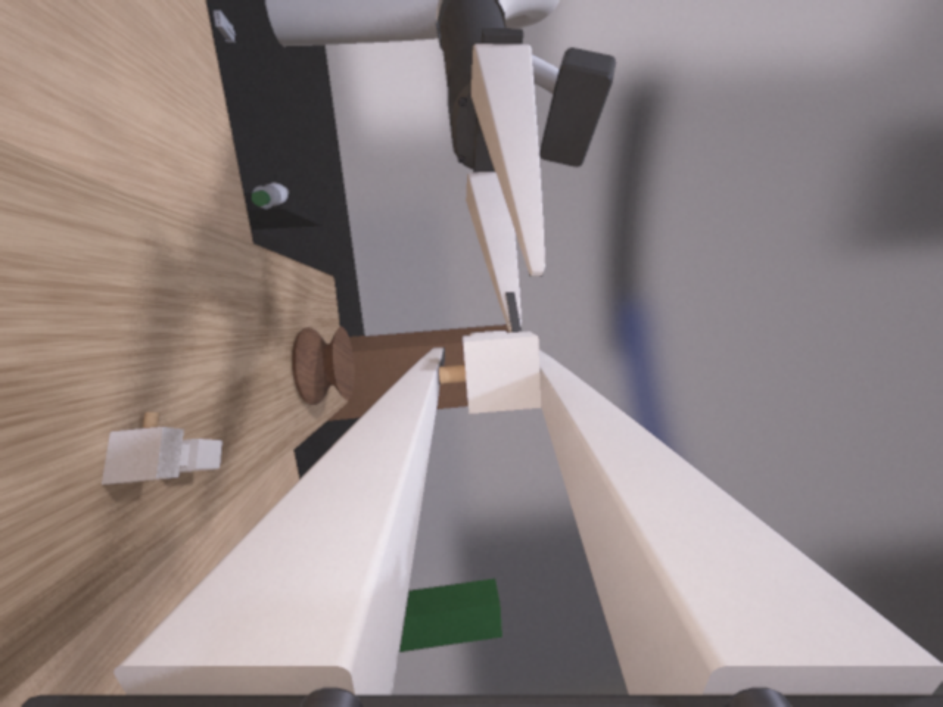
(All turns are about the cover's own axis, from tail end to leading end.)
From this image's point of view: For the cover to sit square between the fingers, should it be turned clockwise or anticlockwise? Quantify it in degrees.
4° clockwise

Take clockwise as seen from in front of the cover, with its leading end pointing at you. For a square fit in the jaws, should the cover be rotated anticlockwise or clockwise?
anticlockwise
